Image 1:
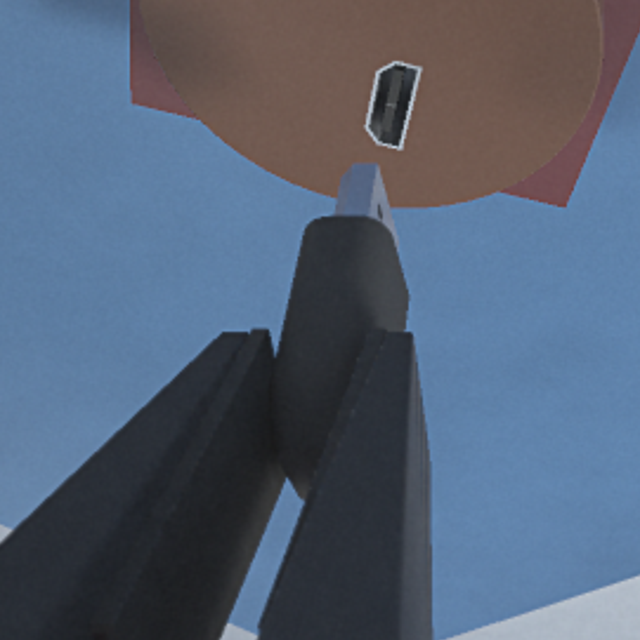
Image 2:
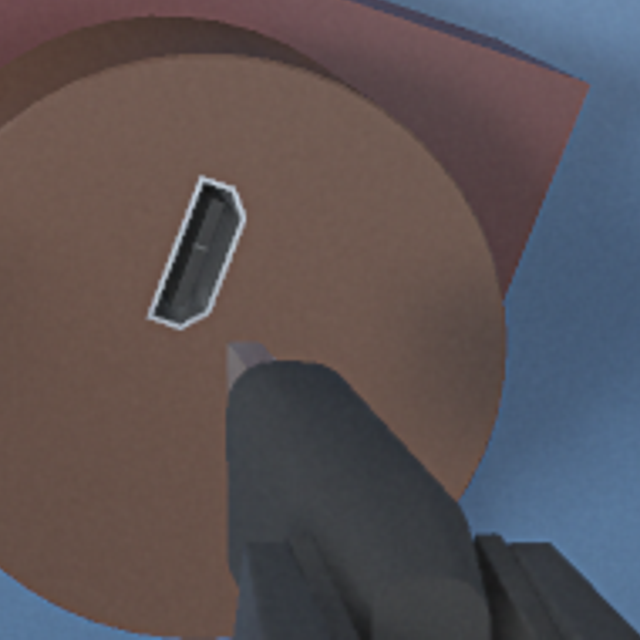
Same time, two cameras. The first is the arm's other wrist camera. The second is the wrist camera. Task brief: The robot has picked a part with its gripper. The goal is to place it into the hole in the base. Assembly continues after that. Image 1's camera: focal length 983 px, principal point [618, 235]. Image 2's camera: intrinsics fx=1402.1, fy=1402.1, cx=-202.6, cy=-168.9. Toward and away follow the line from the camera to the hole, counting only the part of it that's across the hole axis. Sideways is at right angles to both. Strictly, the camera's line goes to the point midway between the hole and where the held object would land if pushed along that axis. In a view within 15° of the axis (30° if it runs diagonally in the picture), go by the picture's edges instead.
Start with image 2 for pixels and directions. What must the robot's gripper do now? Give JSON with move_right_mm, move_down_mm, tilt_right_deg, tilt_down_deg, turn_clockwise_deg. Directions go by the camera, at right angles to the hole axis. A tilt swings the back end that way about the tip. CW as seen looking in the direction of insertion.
{"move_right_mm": 2.1, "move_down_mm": -4.5, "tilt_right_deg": 1, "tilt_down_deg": 6, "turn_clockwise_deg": 19}
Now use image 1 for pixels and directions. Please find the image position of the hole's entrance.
[391, 105]
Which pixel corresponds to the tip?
[369, 203]
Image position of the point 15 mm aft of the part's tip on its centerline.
[352, 306]
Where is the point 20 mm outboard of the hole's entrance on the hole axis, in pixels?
[366, 202]
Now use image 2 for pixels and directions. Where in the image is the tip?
[255, 429]
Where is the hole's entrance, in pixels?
[200, 256]
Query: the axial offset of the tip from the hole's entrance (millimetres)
25.0 mm
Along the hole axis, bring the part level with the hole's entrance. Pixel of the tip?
[177, 300]
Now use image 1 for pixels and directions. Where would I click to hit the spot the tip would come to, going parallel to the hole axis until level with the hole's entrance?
[401, 78]
